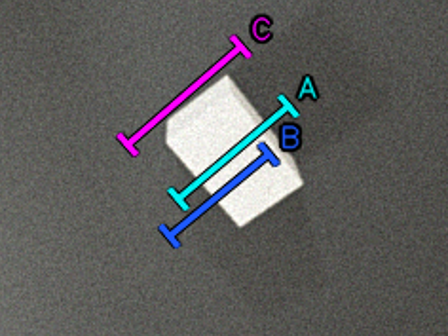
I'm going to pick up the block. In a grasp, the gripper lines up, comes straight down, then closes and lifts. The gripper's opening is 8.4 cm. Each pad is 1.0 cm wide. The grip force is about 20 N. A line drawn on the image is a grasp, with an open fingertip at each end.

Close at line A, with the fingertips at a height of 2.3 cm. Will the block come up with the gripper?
Yes
